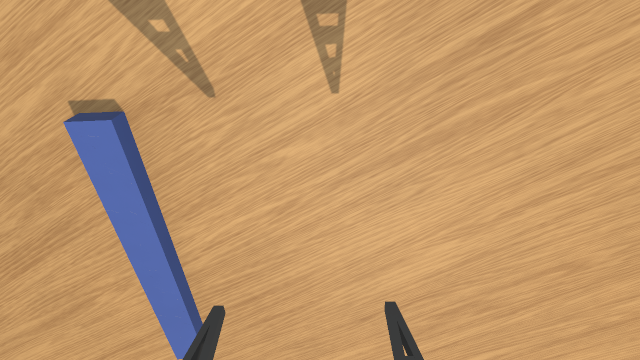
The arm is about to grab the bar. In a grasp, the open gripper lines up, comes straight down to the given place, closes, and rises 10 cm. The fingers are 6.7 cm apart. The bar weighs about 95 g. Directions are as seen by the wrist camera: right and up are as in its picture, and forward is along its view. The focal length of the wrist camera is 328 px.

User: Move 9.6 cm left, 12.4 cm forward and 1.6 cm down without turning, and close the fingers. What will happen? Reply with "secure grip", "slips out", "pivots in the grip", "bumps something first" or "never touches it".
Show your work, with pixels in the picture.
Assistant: Open fingertips: [149, 267] and [233, 265]
Their height above the table: 1.1 cm
Way in: a finger hits the bar at [141, 268].
Answer: bumps something first

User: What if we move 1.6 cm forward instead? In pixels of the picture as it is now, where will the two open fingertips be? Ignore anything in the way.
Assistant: [234, 296] and [378, 292]

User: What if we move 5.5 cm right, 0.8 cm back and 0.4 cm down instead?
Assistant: [356, 327] and [528, 323]

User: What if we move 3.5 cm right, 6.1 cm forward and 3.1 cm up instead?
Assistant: [311, 219] and [422, 216]

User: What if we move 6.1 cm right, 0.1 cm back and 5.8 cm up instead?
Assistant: [369, 170] and [532, 166]

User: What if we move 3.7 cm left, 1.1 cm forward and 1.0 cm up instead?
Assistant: [150, 278] and [298, 274]

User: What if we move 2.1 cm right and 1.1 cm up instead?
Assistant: [274, 282] and [434, 278]
